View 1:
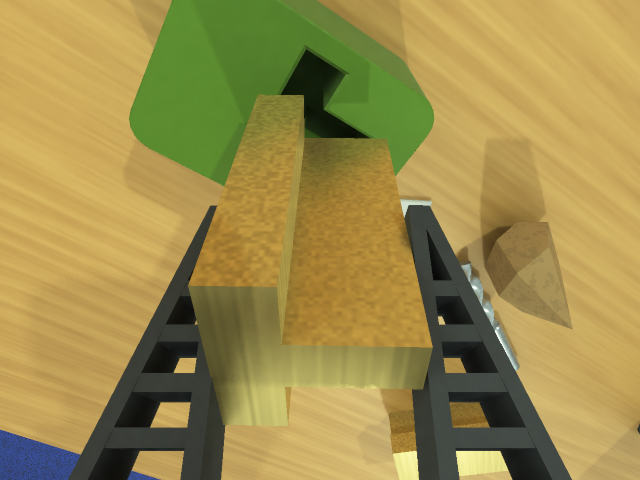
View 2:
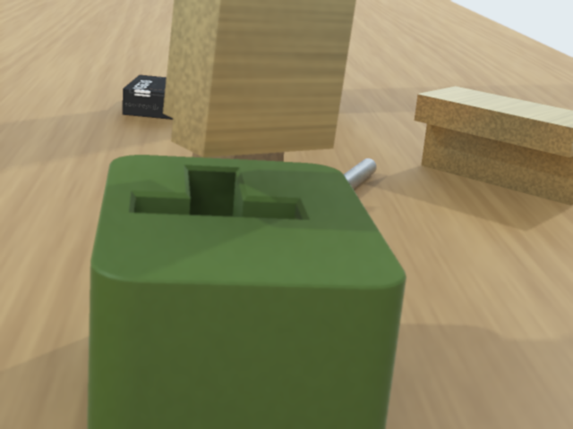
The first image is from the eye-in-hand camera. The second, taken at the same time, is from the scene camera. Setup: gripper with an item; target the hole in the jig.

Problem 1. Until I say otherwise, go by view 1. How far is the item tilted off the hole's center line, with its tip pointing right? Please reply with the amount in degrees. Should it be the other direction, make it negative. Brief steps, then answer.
Tip at (323, 155)
50 mm back along its center line: (320, 277)
If it were straight, that would be at (325, 267)
The difference has a component of 5.8 px left
At about 5.29 px/mm, that's 5.8 / 5.29 = 1.1 mm
Its tail end leans asin(1.1 / 50) = 1° that way, so its tip points right
Answer: +1
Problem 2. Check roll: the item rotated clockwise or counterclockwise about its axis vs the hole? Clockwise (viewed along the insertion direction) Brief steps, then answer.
Across its tip, its midline runs from (262, 154) to (385, 156)
Matched to the hole, that would run from (269, 124) to (373, 183)
So it's rolled about 32° counterclockwise
Answer: counterclockwise
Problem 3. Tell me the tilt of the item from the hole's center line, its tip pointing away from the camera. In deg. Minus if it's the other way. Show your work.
If it were straight, the item would be seen about 25° from end-on
It's seen about 27° from end-on
Its tail end leans 27 - 25 = 2° farther from the camera, so its tip points closer to the camera
Answer: -2
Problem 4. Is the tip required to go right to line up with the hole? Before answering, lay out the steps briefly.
Tip at (323, 155), hole at (326, 134)
Gap along the axis ≈ 13.4 mm
Pushed straight in, it lands at (323, 136)
Its miss has a component of 3.1 px left
Scale that way ≈ 3.31 px/mm
Offset = 3.1 / 3.31 = 0.9 mm
Answer: yes
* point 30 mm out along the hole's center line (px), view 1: (328, 181)
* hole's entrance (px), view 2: (216, 189)
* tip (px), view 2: (224, 131)
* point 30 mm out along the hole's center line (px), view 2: (224, 54)
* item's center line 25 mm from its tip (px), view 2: (237, 16)
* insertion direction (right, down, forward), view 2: [-0.09, 0.94, 0.32]
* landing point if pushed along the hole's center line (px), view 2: (220, 189)
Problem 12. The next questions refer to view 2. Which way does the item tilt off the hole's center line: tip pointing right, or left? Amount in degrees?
left, 3°
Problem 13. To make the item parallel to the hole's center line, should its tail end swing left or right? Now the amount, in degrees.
left, 3°
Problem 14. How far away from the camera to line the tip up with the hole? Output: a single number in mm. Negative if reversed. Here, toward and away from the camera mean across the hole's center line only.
+0.4
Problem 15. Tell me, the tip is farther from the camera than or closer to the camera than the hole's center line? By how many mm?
closer, 0.4 mm
